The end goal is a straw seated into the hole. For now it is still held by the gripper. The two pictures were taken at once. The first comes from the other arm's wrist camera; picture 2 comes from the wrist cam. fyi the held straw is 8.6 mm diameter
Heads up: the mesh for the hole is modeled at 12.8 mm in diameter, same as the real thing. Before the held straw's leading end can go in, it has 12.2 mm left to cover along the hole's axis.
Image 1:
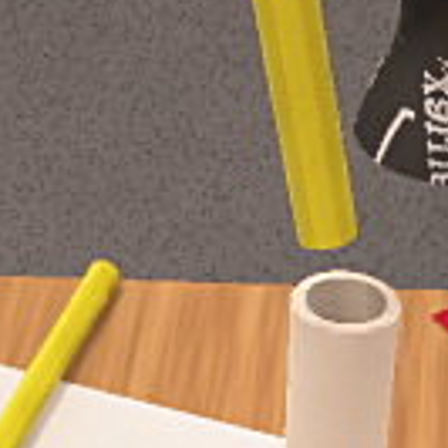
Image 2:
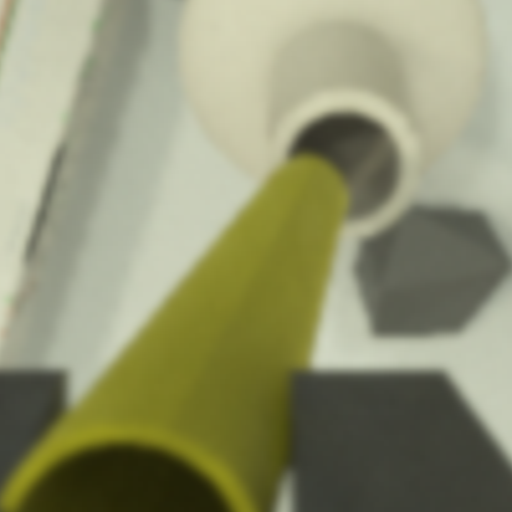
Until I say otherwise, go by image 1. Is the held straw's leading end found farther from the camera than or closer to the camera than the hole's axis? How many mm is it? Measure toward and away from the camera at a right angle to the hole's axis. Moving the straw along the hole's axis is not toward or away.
closer, 3 mm

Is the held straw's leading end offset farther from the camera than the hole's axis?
no

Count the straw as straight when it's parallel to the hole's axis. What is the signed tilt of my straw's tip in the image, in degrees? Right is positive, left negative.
13°

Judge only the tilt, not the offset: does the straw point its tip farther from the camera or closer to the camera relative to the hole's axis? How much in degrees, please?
closer, 7°

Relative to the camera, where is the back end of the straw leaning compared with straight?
Away from the camera
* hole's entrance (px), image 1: (346, 300)
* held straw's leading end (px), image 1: (328, 236)
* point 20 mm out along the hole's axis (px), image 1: (354, 179)
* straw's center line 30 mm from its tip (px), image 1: (290, 22)
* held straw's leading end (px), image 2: (304, 199)
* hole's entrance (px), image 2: (343, 167)
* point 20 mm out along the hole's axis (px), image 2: (349, 232)
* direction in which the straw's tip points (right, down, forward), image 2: [0.06, -0.21, 0.98]
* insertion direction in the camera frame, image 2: [0.01, -0.44, 0.90]
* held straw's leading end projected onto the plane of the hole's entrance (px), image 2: (303, 161)
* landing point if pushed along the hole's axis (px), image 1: (323, 308)

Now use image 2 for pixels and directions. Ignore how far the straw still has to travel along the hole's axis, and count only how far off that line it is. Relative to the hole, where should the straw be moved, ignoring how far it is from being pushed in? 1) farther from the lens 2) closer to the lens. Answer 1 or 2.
1

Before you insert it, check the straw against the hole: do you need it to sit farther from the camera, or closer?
Farther

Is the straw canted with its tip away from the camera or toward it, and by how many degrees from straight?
Tip away from the camera, 15°

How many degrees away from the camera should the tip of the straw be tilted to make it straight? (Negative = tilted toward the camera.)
-15°

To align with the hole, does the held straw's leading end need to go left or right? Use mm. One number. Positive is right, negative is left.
4

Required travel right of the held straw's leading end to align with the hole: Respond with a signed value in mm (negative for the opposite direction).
4
